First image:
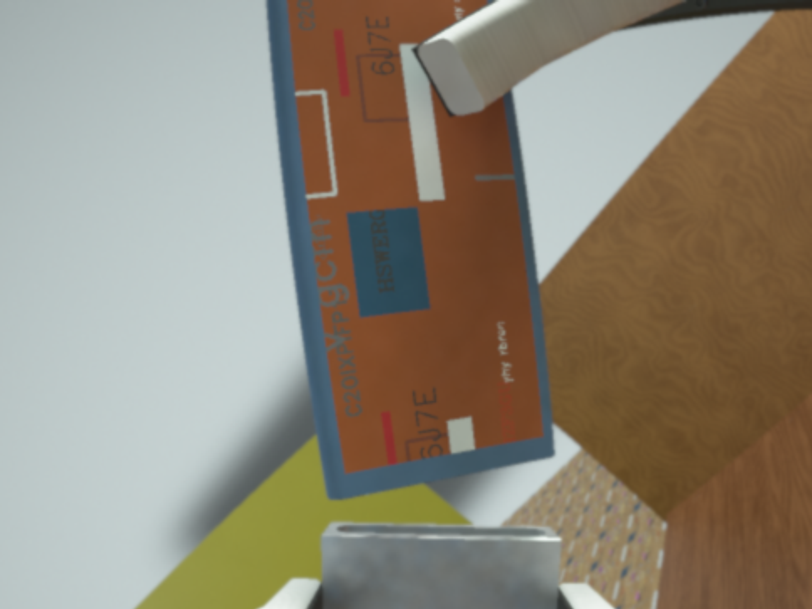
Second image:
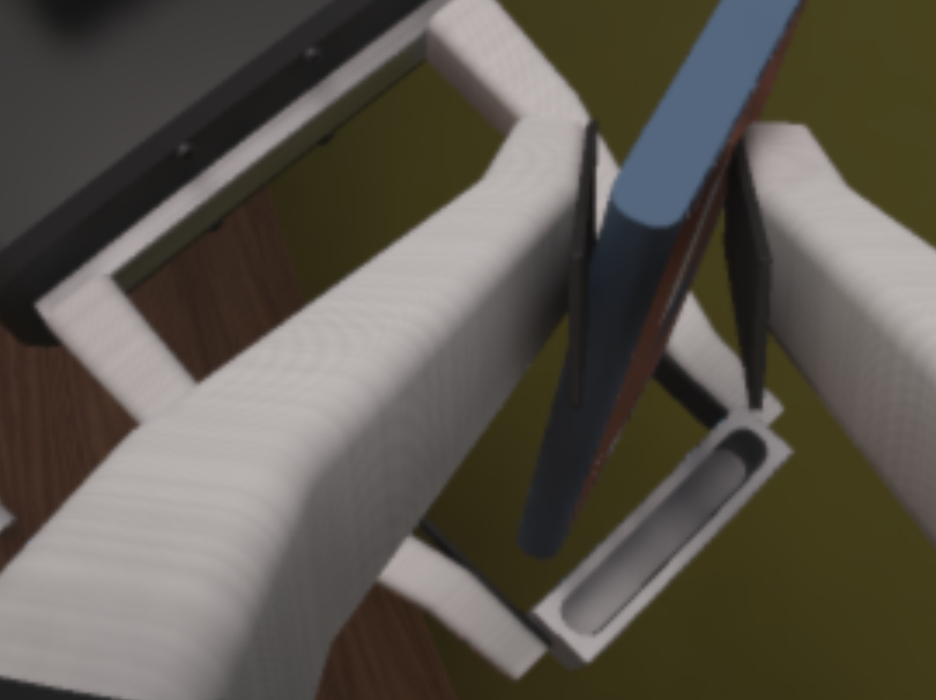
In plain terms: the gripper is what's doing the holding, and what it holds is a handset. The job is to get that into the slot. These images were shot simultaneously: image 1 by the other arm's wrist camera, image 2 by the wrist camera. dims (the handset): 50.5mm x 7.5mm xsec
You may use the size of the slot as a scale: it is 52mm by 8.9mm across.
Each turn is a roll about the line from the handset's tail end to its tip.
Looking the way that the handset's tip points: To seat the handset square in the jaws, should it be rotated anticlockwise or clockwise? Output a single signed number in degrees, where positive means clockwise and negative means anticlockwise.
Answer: -23.9
